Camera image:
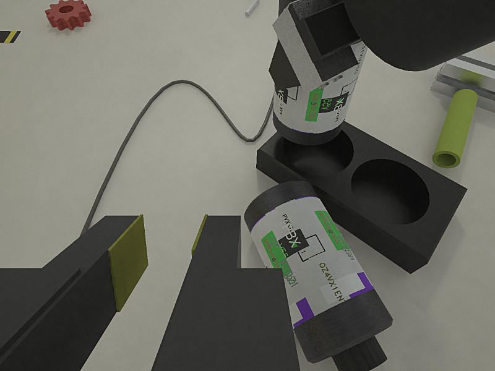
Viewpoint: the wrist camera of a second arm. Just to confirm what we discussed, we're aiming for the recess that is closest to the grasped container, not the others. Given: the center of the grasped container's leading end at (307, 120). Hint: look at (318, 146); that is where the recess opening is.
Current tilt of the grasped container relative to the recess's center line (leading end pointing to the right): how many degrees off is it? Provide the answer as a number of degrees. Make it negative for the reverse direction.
2
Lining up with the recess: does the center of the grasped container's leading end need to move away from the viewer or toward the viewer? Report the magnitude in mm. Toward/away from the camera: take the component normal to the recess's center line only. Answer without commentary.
toward, 6.8 mm
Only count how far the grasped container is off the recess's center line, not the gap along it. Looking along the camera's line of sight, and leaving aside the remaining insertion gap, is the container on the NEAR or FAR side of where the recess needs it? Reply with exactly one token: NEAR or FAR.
FAR
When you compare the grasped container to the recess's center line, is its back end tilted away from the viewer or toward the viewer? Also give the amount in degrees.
away, 1°
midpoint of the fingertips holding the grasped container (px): (313, 61)
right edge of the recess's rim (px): (353, 154)
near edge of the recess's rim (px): (311, 174)
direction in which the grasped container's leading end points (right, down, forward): [0.02, 0.55, 0.83]
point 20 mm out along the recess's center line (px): (323, 128)
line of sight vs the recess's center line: 41°
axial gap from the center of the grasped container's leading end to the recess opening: 16.2 mm
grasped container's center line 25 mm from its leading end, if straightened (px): (313, 93)
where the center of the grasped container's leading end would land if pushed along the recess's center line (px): (303, 135)
